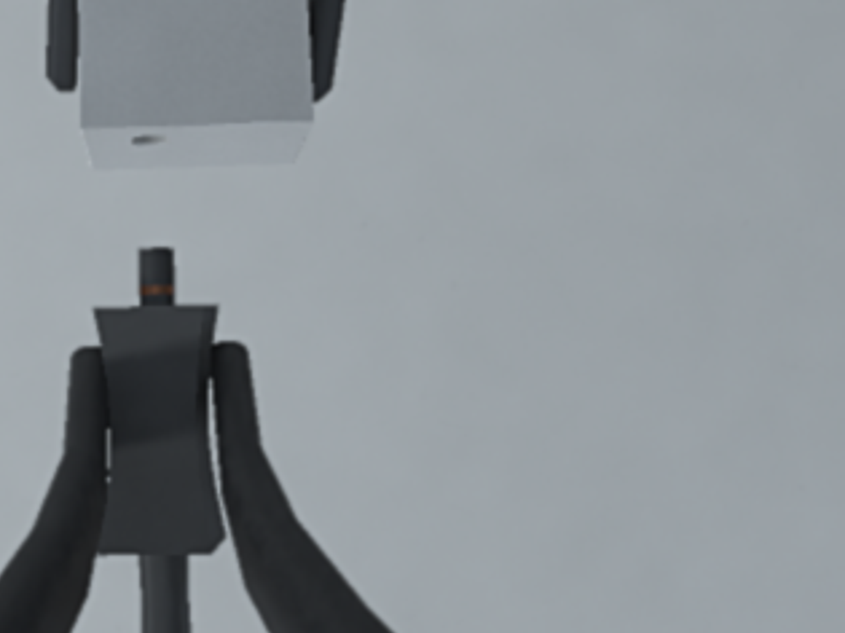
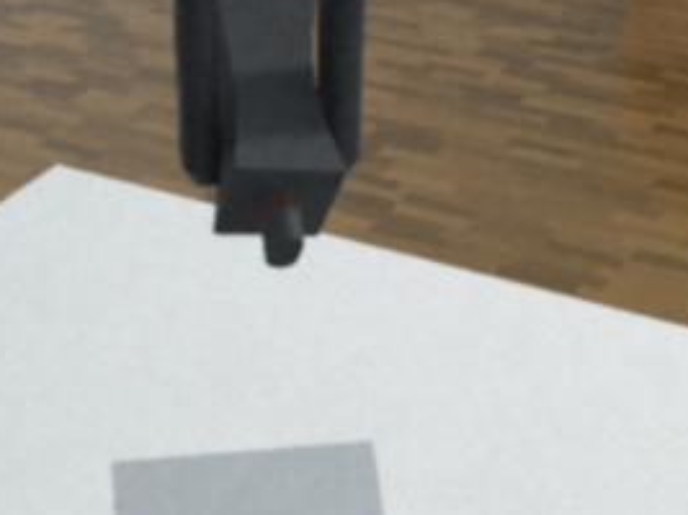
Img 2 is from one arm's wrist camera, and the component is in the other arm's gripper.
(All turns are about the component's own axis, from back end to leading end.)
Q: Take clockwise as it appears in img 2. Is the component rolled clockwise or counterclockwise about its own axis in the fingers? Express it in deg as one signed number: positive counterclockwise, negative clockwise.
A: -10
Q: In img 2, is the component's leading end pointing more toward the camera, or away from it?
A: toward
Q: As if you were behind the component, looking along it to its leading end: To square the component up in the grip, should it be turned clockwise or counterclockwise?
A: clockwise
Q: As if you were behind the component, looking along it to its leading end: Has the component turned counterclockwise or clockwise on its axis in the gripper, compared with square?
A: counterclockwise
